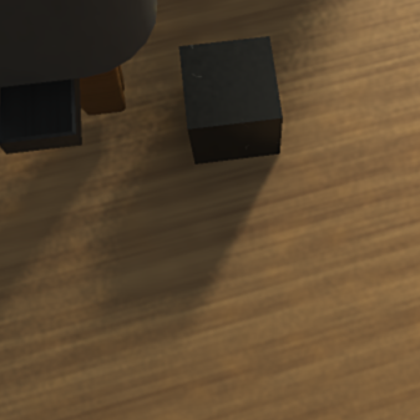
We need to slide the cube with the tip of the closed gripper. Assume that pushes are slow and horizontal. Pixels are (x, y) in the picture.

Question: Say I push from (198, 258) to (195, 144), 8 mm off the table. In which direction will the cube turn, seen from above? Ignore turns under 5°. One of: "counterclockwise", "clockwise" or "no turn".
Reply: clockwise

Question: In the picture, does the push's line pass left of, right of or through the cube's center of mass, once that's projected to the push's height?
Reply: Left of it

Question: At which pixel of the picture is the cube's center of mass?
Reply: (231, 102)

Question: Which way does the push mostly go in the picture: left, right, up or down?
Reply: up
